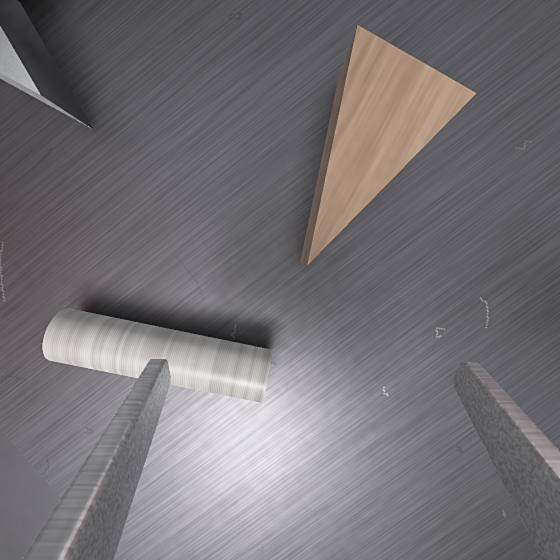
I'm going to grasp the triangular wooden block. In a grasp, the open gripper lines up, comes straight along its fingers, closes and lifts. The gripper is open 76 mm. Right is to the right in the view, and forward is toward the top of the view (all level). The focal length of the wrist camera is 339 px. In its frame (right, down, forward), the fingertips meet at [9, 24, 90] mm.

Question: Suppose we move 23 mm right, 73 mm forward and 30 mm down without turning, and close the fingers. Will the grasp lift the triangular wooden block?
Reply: Yes.

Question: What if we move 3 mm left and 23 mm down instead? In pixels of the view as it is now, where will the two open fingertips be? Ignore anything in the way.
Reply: [181, 345] and [410, 347]

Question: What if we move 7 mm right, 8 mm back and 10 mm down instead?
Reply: [204, 384] and [459, 387]

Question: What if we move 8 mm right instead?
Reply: [199, 369] and [486, 372]
